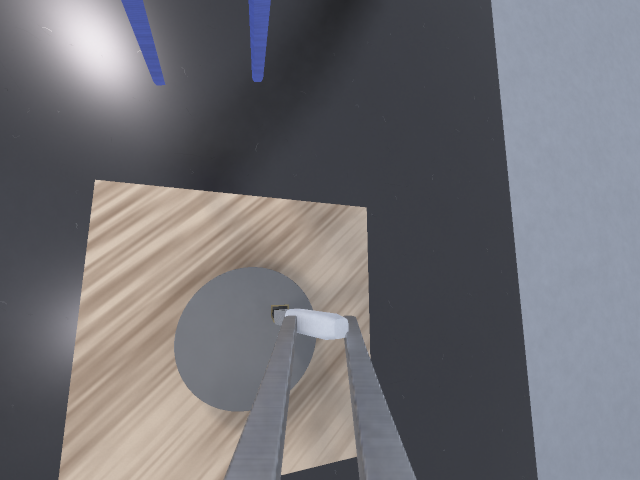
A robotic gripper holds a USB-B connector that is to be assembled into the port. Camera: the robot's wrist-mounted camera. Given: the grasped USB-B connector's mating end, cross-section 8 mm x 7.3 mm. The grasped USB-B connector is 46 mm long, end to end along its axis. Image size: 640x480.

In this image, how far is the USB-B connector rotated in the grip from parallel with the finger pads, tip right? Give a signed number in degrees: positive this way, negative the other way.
-41
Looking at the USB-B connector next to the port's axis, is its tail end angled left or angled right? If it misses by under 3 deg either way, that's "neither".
right
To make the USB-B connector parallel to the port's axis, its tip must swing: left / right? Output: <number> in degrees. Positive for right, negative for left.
21
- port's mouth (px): [279, 313]
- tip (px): [280, 316]
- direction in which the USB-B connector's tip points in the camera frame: [-0.65, 0.11, 0.75]
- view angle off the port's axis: 14 deg
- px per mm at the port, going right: 1.8
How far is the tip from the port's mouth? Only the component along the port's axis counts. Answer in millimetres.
Hard to tell from nearly end-on: about 0 to 14 mm. A look from the side would help.
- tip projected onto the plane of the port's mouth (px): [277, 314]
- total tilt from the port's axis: 21 deg
